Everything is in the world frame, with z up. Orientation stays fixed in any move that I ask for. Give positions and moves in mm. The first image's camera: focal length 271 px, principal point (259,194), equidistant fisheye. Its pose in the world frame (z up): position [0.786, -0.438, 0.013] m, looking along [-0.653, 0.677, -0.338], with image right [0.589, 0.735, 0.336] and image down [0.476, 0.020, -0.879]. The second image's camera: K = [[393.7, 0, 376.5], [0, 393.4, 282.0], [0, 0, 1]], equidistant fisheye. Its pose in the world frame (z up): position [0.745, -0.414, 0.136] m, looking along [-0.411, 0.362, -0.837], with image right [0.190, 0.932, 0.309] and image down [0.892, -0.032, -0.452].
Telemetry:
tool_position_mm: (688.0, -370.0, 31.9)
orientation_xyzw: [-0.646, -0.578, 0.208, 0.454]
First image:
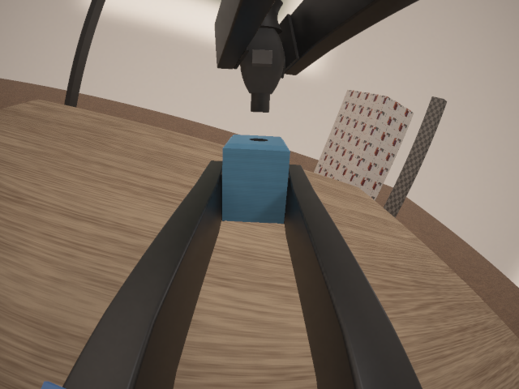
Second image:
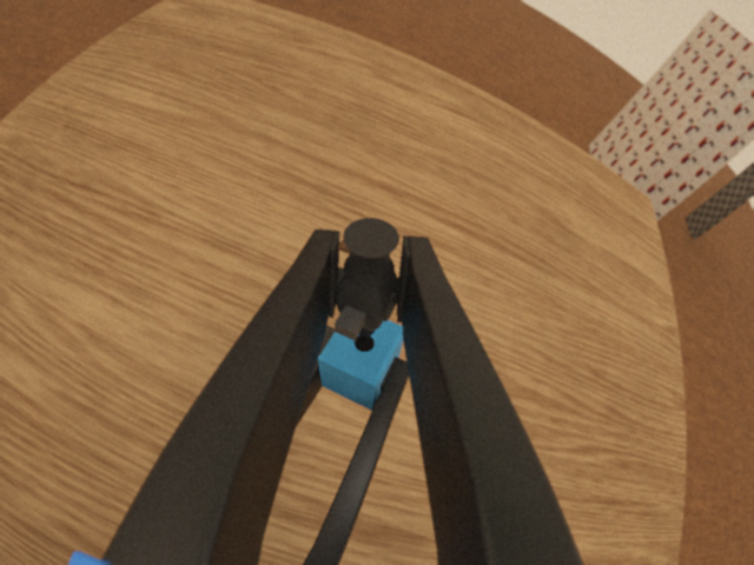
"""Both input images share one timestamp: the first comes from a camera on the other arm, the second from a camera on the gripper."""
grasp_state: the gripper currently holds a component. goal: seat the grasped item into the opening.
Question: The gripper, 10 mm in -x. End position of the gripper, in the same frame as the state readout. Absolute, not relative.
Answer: (678.0, -370.0, 31.9)
